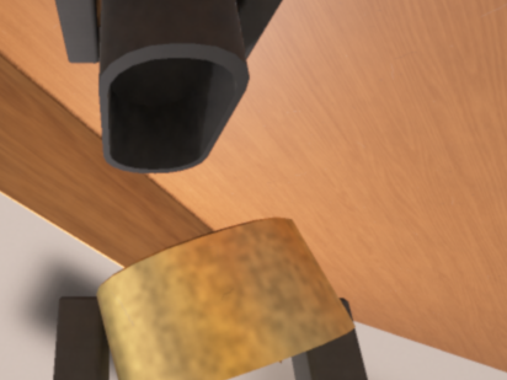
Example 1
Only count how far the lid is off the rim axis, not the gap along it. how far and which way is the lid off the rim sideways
2.0 mm right
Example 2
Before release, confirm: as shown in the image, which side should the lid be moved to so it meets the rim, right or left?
Left
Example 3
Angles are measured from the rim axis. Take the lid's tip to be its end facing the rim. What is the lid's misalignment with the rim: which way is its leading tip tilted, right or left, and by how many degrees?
Left, 18 degrees
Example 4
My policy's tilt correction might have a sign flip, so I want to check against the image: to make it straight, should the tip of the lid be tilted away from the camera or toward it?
The tip should be tilted toward the camera.
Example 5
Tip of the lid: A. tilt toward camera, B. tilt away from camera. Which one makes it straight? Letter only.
A
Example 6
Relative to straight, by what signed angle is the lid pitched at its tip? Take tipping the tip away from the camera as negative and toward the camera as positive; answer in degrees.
-4°
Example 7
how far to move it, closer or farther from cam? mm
closer, 2.2 mm
